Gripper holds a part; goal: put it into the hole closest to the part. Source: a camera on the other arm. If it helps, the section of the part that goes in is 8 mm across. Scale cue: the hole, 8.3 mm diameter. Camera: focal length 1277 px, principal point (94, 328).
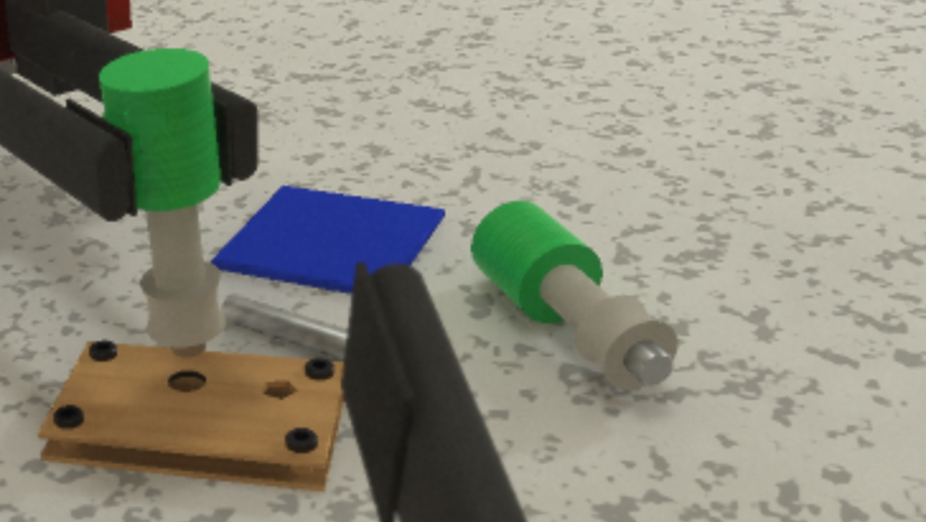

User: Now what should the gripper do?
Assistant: Tilt the part's back end 3° to the right, pivoting on its tip. Move the part 0.8 mm to the left and 1.3 mm further from the camera. Then guide it straight in.
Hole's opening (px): (186, 381)
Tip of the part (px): (188, 347)
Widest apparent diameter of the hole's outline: 37 px
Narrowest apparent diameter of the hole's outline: 20 px
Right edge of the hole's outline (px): (205, 380)
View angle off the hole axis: 57°
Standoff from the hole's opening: 9.6 mm
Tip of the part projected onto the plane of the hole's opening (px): (190, 384)
